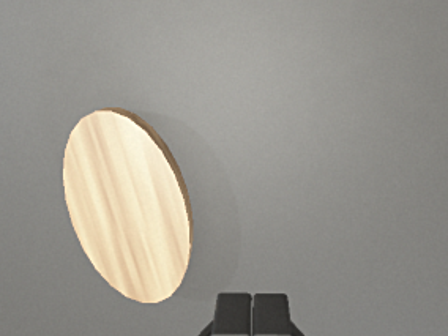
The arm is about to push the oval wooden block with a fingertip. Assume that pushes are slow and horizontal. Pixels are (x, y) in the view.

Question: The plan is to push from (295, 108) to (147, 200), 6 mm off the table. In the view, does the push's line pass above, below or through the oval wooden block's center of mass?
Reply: Through it

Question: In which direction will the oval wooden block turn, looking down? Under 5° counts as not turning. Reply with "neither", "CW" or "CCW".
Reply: neither
